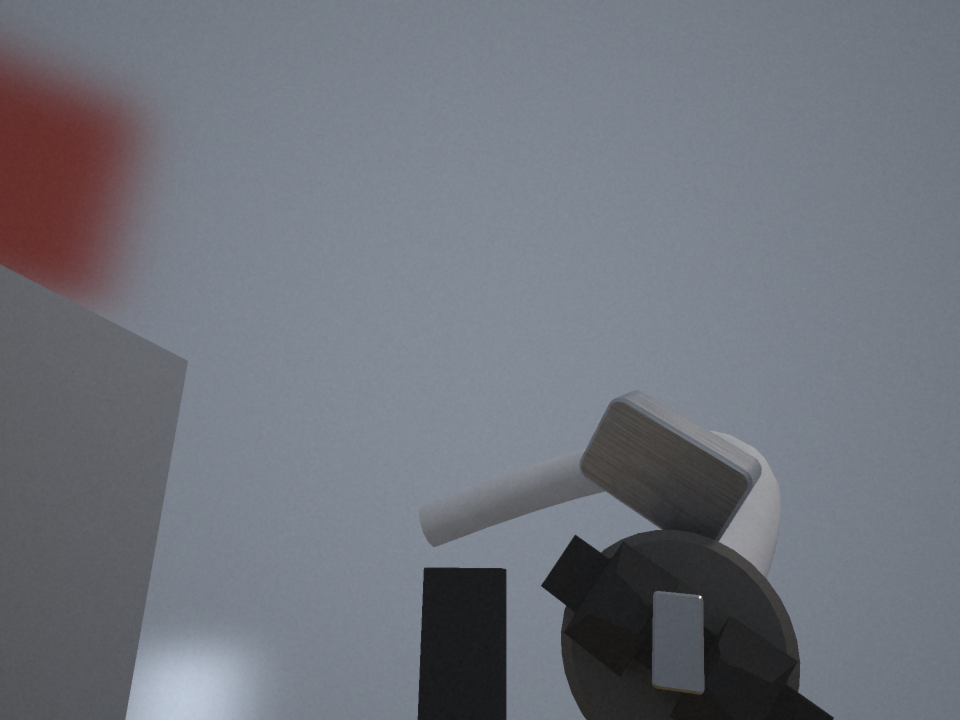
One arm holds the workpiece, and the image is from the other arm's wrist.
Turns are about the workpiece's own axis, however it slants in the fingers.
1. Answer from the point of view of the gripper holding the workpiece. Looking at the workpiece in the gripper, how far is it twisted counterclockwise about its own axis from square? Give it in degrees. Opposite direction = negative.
-31
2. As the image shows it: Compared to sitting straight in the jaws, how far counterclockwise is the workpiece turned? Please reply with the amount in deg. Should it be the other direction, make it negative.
31
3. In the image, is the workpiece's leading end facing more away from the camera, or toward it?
Toward
